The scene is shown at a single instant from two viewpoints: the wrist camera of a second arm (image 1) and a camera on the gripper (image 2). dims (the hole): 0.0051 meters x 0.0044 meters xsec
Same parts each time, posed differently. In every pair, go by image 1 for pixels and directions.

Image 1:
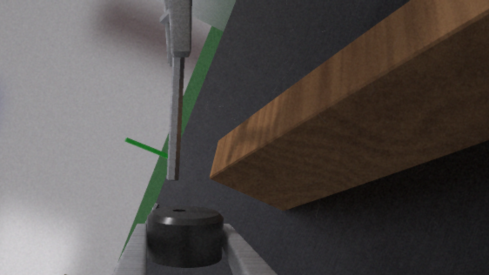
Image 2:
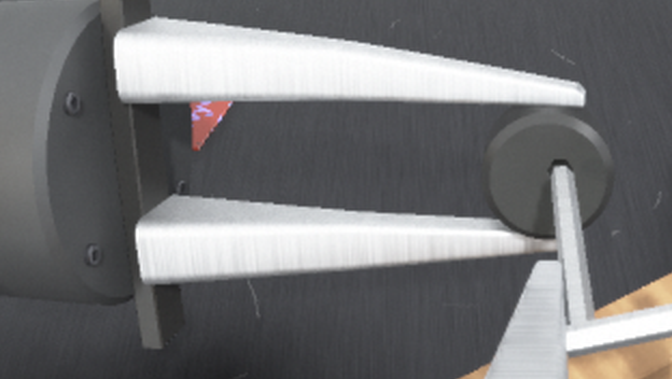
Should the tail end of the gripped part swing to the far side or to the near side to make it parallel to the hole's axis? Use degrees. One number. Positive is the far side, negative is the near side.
-1

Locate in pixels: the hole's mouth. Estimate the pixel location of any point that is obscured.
[179, 210]

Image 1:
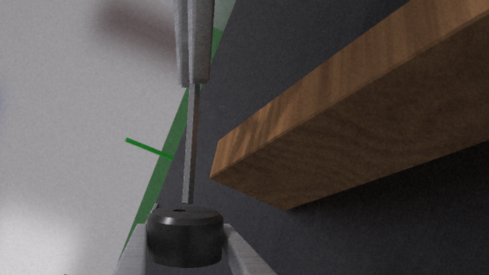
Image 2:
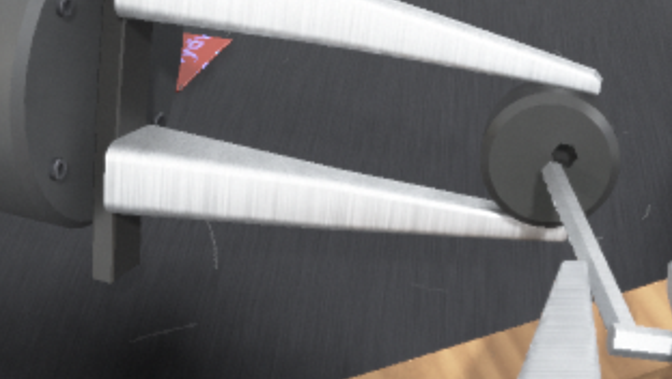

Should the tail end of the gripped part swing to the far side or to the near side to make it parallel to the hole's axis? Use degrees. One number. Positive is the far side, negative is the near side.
-9

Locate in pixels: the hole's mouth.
[179, 210]

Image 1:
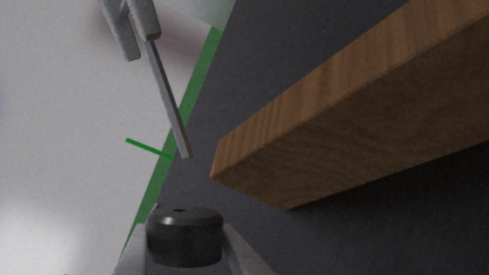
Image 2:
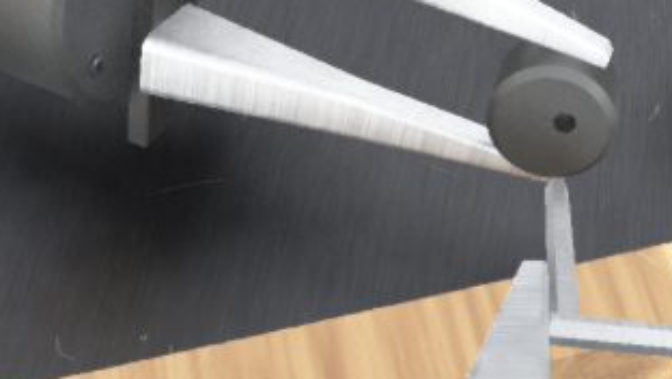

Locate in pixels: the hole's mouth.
[179, 210]

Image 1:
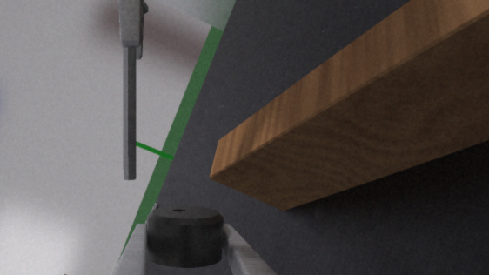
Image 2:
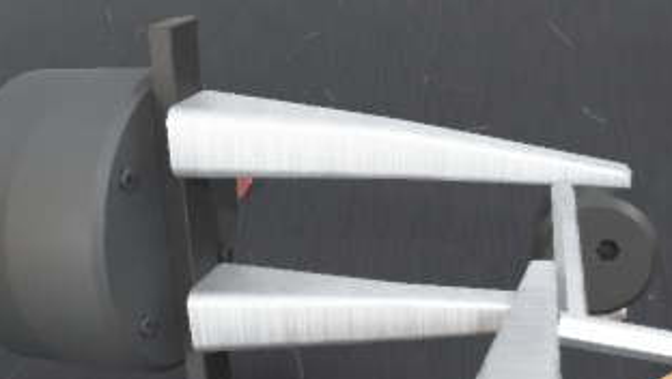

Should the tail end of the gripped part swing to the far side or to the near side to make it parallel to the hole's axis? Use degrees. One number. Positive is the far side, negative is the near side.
0

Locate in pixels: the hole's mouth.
[179, 210]

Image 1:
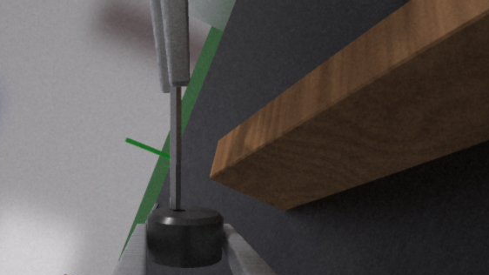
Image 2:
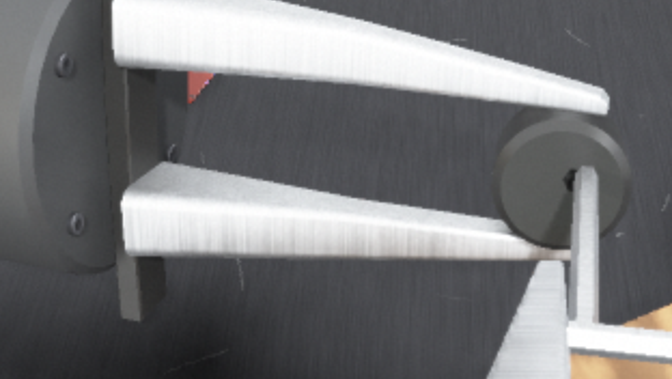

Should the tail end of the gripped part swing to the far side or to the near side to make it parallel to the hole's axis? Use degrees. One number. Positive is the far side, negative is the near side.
3

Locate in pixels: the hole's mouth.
[179, 210]

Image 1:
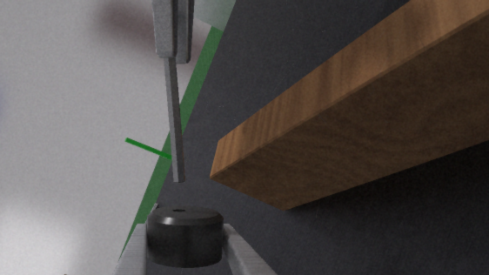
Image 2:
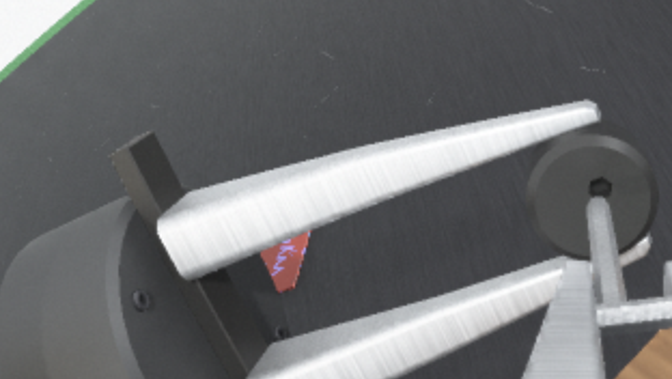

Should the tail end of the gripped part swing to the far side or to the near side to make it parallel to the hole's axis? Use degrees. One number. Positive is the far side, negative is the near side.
0

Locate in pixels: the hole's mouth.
[179, 210]
